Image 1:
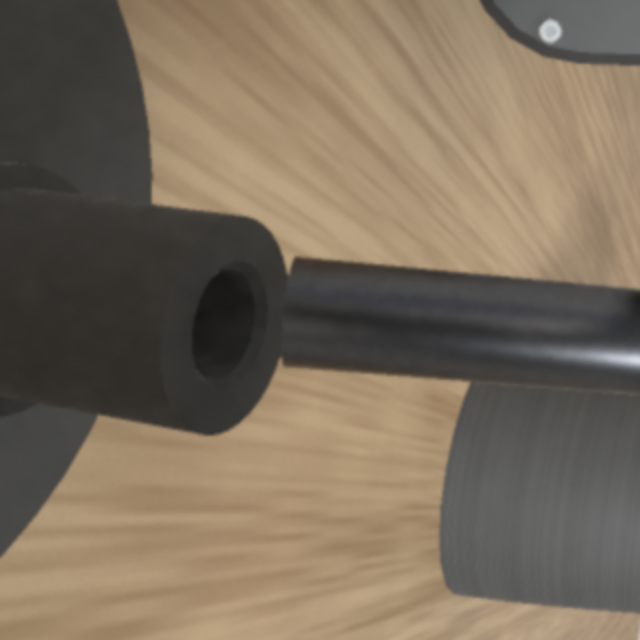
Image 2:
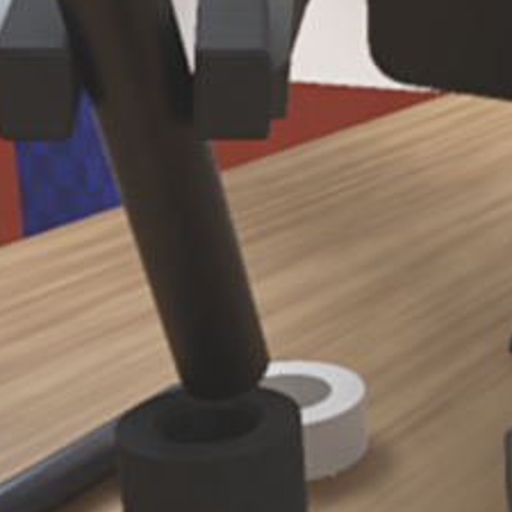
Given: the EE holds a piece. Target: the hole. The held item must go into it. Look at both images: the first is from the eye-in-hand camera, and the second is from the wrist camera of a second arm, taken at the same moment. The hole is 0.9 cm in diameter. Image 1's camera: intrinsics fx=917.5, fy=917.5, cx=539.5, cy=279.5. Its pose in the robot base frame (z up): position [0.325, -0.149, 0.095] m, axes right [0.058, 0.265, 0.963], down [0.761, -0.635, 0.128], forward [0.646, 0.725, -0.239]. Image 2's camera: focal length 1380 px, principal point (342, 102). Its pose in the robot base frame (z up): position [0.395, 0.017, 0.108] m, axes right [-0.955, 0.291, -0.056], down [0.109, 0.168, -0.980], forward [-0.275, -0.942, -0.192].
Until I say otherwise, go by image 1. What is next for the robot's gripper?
Tilt the piece's back end 4.1° down in the image and 21.6° closer to the camera, pivoting on its tip. Shift the piece 0.0018 m down in the image and 0.0008 m farther from the camera. Then push it straight in.
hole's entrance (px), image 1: (232, 325)
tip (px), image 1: (290, 311)
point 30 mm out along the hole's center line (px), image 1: (598, 383)
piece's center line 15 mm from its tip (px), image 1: (481, 328)
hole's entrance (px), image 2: (208, 420)
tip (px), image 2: (224, 367)
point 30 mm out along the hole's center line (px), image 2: (183, 111)
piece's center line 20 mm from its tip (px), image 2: (174, 198)
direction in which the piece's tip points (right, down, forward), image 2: [0.17, 0.83, 0.52]
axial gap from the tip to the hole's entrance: 0.0053 m
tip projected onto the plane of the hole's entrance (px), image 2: (228, 420)
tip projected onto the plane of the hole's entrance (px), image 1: (231, 302)

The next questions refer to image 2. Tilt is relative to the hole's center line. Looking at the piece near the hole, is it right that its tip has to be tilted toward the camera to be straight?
Yes

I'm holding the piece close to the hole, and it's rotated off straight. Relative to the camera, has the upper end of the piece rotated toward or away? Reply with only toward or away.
toward

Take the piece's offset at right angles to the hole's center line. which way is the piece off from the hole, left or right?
right

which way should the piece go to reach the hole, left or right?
left
